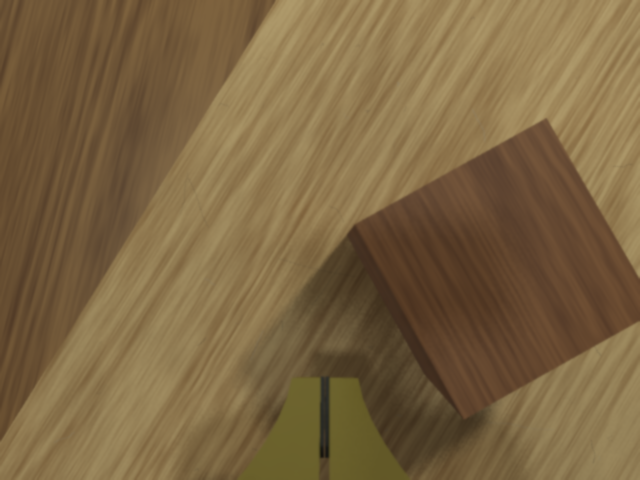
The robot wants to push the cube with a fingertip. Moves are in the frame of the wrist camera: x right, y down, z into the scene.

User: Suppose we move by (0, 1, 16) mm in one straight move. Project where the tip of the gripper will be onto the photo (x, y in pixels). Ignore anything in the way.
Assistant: (324, 369)

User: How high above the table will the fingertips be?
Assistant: 31 mm

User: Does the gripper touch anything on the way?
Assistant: No

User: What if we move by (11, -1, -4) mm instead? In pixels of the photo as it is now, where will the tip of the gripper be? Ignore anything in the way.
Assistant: (370, 384)
